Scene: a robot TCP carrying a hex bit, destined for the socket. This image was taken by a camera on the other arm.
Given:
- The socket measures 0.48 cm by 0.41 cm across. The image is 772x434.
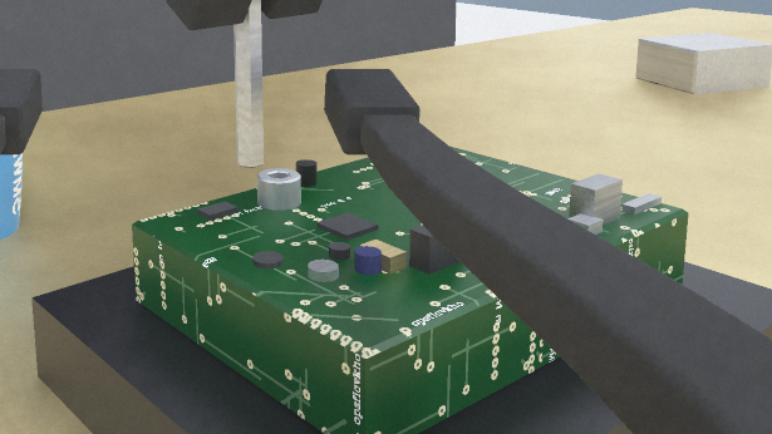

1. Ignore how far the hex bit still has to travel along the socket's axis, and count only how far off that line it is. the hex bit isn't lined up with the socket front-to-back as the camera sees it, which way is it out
forward, toward the camera
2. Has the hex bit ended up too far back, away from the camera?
No
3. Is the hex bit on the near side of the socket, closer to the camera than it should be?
Yes
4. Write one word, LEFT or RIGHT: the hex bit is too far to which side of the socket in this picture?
LEFT
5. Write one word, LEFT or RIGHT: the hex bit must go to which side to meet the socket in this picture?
RIGHT
